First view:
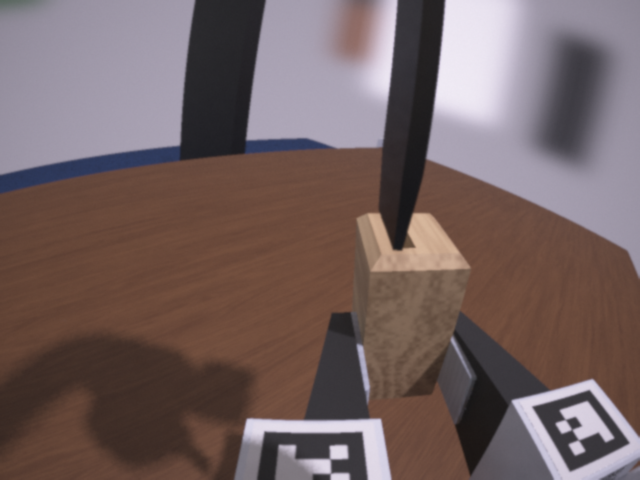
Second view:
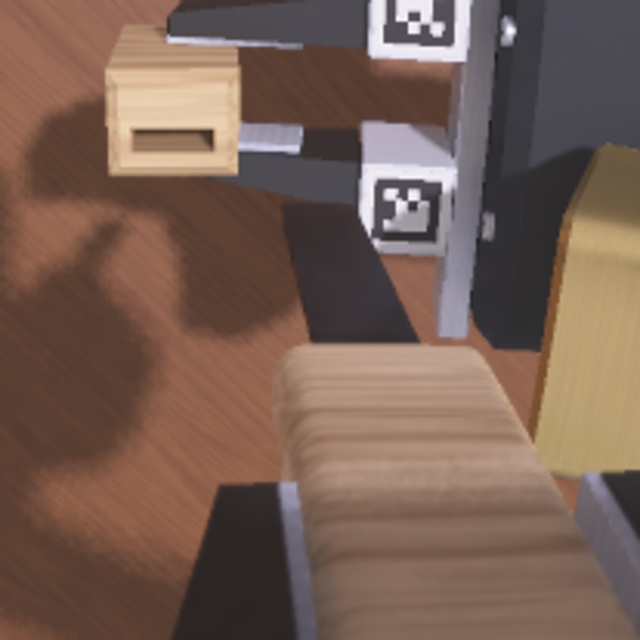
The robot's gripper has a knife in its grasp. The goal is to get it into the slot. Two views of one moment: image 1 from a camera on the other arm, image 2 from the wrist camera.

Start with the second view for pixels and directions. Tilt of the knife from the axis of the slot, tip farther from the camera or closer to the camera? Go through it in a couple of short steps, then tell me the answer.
If it were straight, the knife would be seen about 22° from end-on
It's seen about 18° from end-on
Its rear end leans 22 - 18 = 4° closer to the camera, so its tip points farther from the camera
So: Farther

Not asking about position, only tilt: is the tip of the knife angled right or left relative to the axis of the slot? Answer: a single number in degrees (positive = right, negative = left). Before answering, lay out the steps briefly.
Tip at (315, 205)
50 mm back along its center line: (363, 338)
If it were straight, that would be at (356, 368)
The difference has a component of 8.0 px right
At about 8.96 px/mm, that's 8.0 / 8.96 = 0.9 mm
Its rear end leans asin(0.9 / 50) = 1° that way, so its tip points left
So: -1

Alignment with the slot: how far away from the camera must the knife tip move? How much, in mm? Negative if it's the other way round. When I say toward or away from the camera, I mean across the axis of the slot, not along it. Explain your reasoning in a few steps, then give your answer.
The second view: tip at (315, 205), slot at (172, 140)
The first view: tip at (388, 227), slot at (396, 231)
Let g be the gap along the axis, d the offset away from the second view's camera, and s the offset to the right in the second view
s ≈ 21.9 mm
In the second view it looks 7.2 mm out along the axis: 0.31 g + 0.93 d - 0.2 s = 7.2
In the first view it looks 0.3 mm out along the axis: 0.9 g - 0.14 d - 0.4 s = 0.3
Solving: g = 11.4 mm, d = 8.6 mm
So: -8.6
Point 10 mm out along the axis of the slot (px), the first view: (401, 181)
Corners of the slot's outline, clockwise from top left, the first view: (380, 216), (399, 216), (416, 248), (393, 248)
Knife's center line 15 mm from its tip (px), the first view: (408, 92)
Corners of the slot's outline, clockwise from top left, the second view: (130, 128), (214, 128), (214, 152), (131, 152)
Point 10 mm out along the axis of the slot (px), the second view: (170, 160)
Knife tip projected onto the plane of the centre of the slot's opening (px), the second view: (309, 180)
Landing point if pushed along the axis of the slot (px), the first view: (380, 307)

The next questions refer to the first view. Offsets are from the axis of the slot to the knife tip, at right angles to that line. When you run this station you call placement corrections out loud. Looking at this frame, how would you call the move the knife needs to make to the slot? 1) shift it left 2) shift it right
2

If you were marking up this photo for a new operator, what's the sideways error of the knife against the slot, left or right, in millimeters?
Left, 1.2 mm
